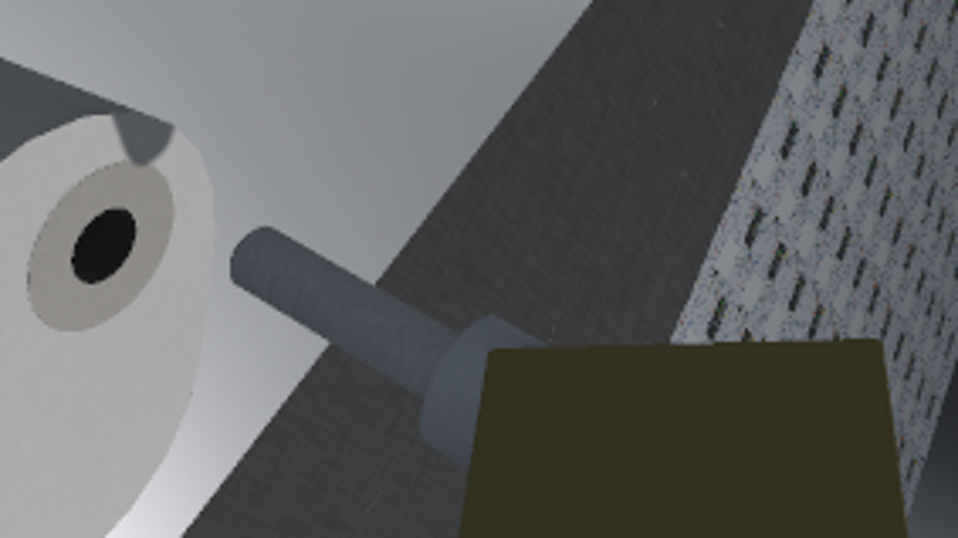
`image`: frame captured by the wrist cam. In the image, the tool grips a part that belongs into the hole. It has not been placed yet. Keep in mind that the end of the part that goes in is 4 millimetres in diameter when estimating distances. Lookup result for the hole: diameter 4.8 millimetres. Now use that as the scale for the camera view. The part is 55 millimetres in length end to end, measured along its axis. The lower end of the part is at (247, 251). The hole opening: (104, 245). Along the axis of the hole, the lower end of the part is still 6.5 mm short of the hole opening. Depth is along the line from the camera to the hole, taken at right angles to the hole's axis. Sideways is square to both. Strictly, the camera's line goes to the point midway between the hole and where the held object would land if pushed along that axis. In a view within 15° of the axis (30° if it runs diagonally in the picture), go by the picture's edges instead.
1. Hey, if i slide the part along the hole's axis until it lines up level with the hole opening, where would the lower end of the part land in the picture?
(177, 221)

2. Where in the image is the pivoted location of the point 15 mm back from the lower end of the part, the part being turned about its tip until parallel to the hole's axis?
(426, 329)

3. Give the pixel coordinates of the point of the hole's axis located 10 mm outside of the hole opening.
(215, 296)

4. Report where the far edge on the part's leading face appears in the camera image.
(258, 256)

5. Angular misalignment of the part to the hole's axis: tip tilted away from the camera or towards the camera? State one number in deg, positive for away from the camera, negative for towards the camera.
-5

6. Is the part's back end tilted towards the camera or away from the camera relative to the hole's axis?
away

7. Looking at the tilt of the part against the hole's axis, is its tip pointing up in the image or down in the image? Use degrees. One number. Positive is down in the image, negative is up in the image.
-5

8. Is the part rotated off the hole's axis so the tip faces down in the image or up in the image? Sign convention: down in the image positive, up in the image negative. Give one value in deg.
-5

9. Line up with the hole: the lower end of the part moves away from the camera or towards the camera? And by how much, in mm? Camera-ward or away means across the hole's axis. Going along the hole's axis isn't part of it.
towards, 4.9 mm

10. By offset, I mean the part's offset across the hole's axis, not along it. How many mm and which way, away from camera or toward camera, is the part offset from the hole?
4.9 mm away from the camera.
